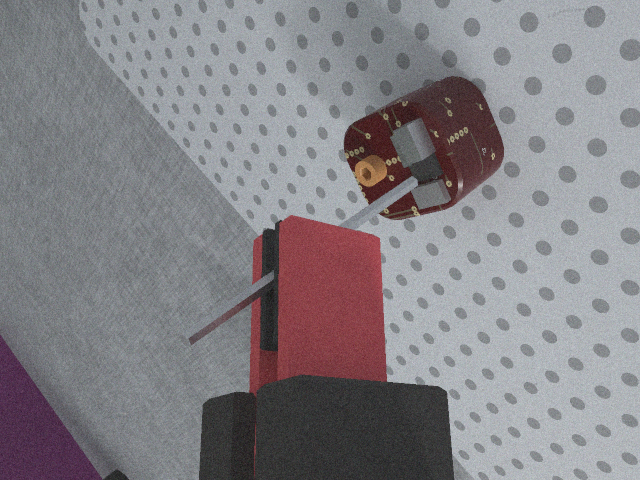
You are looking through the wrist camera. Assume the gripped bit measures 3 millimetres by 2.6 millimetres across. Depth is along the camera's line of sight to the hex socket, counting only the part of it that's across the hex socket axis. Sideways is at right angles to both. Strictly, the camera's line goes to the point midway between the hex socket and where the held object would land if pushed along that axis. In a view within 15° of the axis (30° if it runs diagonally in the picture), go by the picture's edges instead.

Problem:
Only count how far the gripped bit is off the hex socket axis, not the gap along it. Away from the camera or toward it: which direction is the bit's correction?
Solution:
Away from the camera.

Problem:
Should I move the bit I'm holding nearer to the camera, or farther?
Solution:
I should move it farther.
